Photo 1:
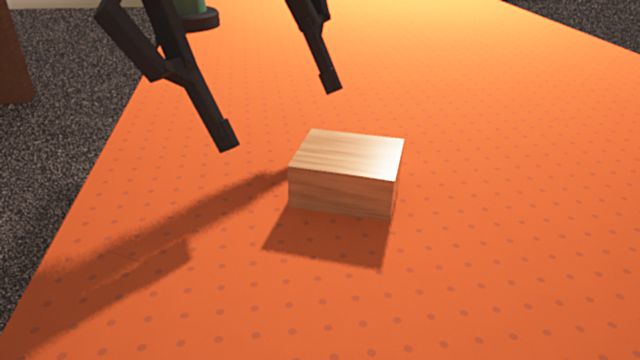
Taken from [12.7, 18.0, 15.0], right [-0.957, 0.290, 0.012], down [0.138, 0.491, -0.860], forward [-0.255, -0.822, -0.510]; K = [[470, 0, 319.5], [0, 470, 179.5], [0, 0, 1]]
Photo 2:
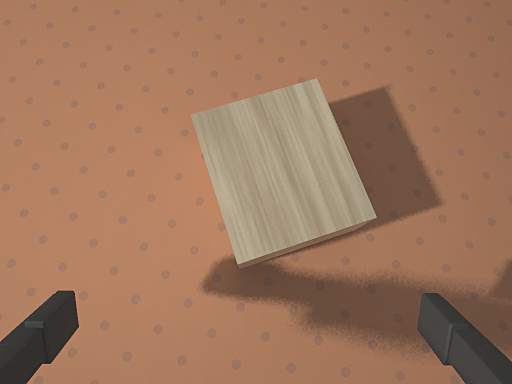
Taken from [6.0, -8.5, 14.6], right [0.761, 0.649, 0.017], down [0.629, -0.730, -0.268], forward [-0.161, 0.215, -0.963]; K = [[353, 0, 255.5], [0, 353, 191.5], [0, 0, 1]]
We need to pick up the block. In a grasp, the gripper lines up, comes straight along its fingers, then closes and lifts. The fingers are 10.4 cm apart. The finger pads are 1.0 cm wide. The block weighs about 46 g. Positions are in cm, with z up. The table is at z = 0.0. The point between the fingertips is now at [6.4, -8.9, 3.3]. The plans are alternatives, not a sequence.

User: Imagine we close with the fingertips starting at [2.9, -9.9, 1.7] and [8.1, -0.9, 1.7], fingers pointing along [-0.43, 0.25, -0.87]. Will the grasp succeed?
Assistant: Yes

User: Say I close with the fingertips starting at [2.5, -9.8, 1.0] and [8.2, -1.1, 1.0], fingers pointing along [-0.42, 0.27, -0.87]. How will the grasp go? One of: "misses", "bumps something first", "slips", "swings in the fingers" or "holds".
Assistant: holds

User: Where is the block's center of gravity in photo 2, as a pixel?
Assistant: [277, 175]

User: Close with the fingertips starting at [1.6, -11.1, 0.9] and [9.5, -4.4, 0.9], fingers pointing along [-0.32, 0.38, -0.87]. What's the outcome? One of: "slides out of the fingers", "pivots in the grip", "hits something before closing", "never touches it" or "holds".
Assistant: slides out of the fingers

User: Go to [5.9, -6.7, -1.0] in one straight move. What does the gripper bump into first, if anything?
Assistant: The table

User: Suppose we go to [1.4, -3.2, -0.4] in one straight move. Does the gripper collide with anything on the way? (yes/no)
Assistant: yes

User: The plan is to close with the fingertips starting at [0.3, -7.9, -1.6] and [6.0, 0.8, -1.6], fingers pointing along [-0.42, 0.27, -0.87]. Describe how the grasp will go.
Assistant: A finger hits the table on the way in.

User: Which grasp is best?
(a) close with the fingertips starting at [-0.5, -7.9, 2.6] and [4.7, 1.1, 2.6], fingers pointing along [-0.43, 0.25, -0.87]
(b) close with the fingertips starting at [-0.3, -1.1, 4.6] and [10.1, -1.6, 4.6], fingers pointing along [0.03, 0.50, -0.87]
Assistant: (a)

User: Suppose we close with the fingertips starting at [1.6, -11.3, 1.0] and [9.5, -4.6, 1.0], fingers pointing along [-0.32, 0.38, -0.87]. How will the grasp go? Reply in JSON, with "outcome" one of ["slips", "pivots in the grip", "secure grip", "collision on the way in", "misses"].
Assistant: {"outcome": "slips"}

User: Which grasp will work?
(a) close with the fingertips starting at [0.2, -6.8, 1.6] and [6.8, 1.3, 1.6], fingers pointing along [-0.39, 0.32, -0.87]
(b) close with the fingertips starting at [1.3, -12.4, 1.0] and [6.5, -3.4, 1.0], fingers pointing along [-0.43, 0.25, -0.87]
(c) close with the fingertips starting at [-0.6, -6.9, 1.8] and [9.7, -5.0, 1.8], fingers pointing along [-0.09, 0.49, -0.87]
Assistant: (a)

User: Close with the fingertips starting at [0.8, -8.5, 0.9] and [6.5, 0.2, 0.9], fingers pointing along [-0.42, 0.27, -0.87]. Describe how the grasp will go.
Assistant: It's held firmly, and lifts cleanly.

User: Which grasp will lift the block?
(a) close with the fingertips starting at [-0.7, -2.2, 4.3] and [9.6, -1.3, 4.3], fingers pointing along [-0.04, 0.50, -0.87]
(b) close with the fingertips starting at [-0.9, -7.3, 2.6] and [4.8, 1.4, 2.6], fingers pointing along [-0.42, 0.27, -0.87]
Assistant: (b)

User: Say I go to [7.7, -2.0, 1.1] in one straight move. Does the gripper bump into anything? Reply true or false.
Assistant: true
